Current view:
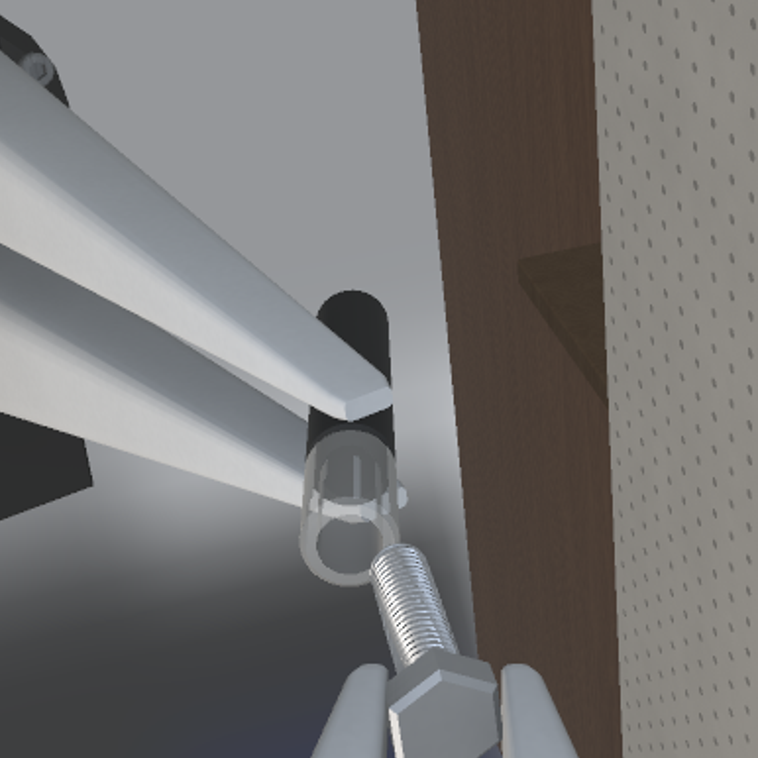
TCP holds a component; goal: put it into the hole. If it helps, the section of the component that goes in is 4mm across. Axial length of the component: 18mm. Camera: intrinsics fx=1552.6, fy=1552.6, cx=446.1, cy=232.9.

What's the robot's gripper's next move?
Swing the component's rear end 8° to the left, pivoting on its leading end. Move the component 3.3 mm to the left and 2.4 mm away from the viewer. Then slide it straight in.
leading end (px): [398, 568]
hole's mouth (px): [349, 544]
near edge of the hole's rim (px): [349, 514]
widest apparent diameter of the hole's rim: 67 px
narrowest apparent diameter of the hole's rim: 60 px
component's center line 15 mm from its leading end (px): [438, 697]
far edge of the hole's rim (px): [350, 574]
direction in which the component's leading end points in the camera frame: [-0.18, -0.29, 0.94]
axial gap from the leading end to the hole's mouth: 7.8 mm
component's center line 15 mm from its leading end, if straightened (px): [404, 699]
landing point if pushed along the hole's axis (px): [395, 513]
